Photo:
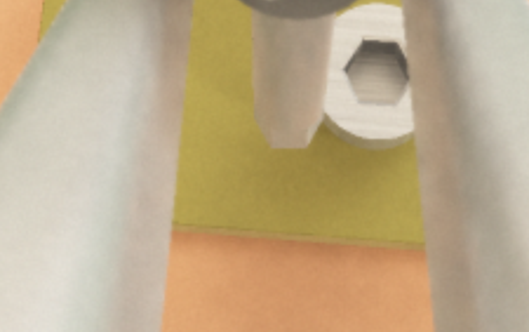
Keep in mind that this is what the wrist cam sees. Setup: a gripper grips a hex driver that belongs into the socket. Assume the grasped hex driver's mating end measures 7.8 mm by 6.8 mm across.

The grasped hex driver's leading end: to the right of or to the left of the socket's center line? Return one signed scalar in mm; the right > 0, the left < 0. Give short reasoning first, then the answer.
Tip at (288, 119), socket at (378, 70)
Gap along the axis ≈ 11.9 mm
Pushed straight in, it lands at (288, 132)
Its miss has a component of 90.0 px to the left
Scale that way ≈ 8.31 px/mm
Offset = 90.0 / 8.31 = 10.8 mm
Final answer: -10.8
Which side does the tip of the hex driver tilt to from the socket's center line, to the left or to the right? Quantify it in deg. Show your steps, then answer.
Tip at (288, 119)
30 mm back along its center line: (292, 45)
If it were straight, that would be at (287, 78)
The difference has a component of 5.0 px to the right
At about 10.24 px/mm, that's 5.0 / 10.24 = 0.5 mm
Its top leans asin(0.5 / 30) = 1° that way, so its tip points to the left
Final answer: 1° left
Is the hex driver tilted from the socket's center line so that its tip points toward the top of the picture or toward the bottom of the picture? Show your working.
Tip at (288, 119)
30 mm back along its center line: (292, 45)
If it were straight, that would be at (287, 78)
The difference has a component of 33.1 px toward the top of the picture
At about 10.37 px/mm, that's 33.1 / 10.37 = 3.2 mm
Its top leans asin(3.2 / 30) = 6° that way, so its tip points toward the bottom of the picture
Final answer: Down
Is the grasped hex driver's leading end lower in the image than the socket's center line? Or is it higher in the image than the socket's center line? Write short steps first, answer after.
Tip at (288, 119), socket at (378, 70)
Gap along the axis ≈ 11.9 mm
Pushed straight in, it lands at (288, 132)
Its miss has a component of 62.0 px toward the bottom of the picture
Scale that way ≈ 8.49 px/mm
Offset = 62.0 / 8.49 = 7.3 mm
Final answer: Lower
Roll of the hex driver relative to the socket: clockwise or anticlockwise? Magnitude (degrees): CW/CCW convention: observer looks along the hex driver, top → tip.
4° anticlockwise
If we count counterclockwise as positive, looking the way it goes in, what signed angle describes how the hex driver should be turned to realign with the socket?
-4°
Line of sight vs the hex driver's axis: 14°
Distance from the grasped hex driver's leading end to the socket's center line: 13.1 mm
